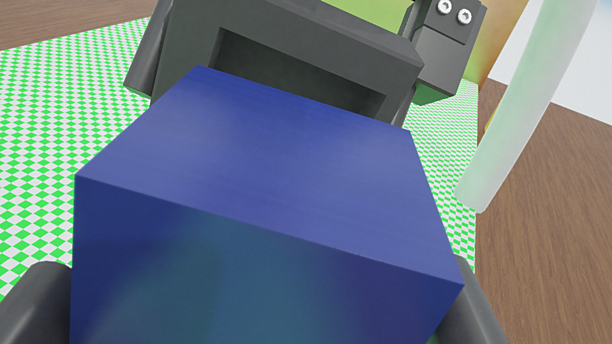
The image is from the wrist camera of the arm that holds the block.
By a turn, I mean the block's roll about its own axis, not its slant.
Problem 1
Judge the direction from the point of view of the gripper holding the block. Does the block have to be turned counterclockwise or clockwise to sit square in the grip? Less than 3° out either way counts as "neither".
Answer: Counterclockwise

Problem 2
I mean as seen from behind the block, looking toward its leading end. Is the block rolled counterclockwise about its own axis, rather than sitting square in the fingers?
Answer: No
